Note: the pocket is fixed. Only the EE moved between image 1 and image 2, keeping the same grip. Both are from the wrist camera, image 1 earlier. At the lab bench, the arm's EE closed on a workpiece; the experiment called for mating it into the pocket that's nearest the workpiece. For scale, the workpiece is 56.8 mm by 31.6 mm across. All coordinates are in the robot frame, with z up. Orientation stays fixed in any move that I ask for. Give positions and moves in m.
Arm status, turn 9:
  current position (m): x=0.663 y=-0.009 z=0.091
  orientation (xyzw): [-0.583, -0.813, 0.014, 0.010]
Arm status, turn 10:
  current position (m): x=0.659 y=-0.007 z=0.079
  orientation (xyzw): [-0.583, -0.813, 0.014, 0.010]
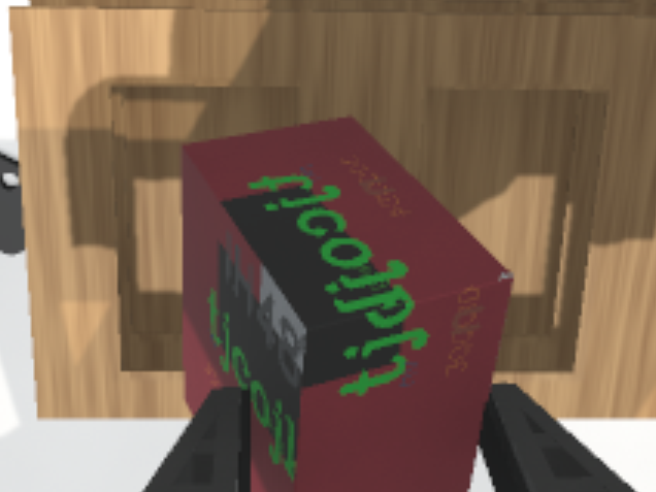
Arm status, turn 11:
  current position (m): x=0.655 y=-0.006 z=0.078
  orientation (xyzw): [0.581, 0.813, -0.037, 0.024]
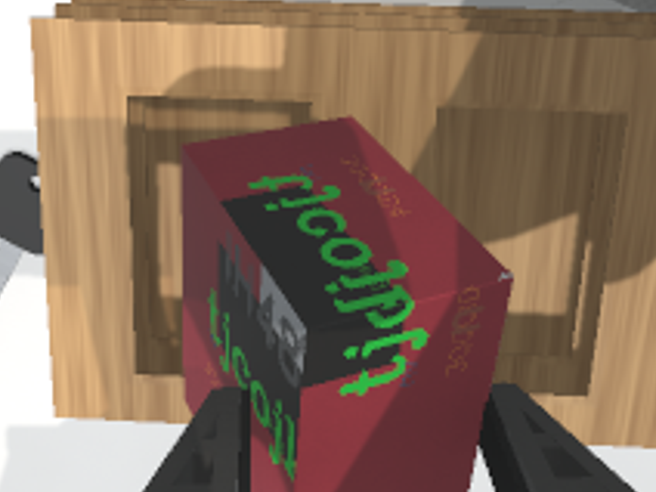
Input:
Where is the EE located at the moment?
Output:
x=0.655 y=-0.006 z=0.078

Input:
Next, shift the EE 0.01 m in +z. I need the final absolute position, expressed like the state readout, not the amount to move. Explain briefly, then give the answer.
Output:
Now at x=0.655 y=-0.006 z=0.078
Move by x=0.000 y=0.000 z=0.010
x: 0.655 + 0.000 = 0.655
y: -0.006 + 0.000 = -0.006
z: 0.078 + 0.010 = 0.088
So: x=0.655 y=-0.006 z=0.088

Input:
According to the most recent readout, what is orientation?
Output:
[0.581, 0.813, -0.037, 0.024]
